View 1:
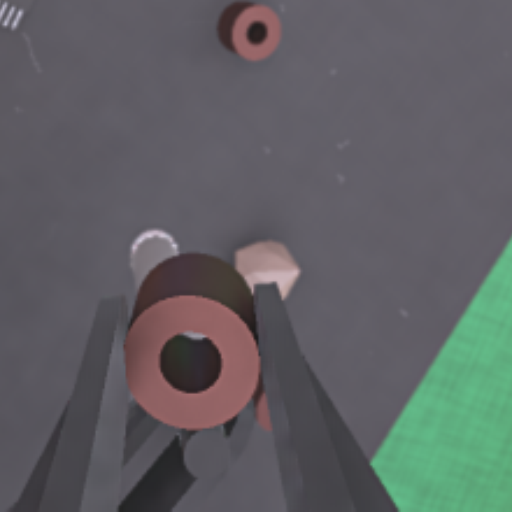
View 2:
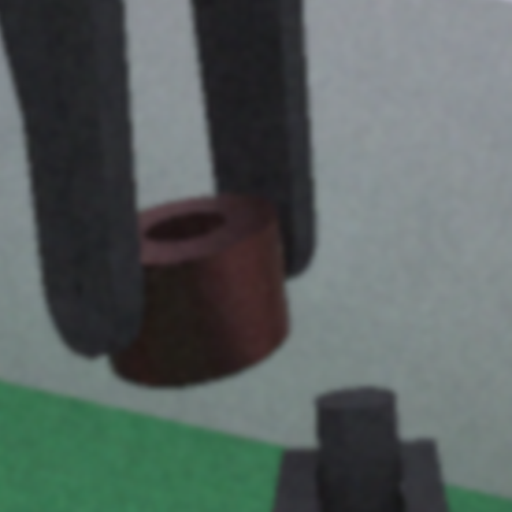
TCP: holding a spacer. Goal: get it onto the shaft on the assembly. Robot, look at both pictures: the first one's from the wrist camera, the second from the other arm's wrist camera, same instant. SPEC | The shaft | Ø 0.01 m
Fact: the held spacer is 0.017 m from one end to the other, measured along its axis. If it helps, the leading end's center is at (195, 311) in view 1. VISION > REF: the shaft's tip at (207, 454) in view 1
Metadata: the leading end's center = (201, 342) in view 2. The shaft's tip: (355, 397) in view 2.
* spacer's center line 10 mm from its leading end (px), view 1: (192, 340)
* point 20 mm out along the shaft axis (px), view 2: (343, 223)
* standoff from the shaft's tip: 3.4 mm
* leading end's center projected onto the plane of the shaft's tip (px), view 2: (202, 368)
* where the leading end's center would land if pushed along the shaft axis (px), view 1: (193, 304)
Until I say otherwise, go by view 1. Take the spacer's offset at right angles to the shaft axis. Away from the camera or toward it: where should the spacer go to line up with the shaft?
Away from it
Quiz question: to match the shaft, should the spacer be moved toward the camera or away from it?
Away from it
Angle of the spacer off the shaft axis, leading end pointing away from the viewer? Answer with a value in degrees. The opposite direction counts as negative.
-5
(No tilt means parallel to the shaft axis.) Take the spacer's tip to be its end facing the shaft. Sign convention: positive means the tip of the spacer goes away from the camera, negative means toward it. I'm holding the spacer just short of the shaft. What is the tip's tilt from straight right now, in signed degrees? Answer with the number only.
-5
